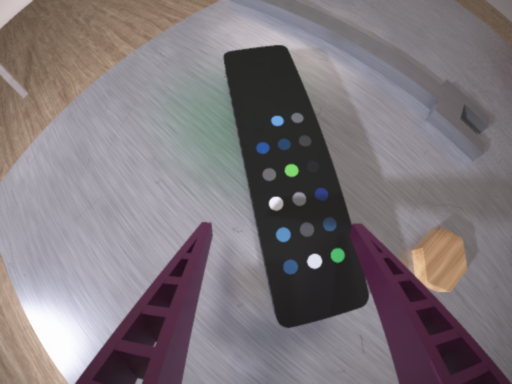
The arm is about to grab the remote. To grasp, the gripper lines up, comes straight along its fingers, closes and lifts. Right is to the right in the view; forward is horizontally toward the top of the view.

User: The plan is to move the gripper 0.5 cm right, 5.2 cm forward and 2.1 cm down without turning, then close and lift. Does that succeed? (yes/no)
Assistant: yes
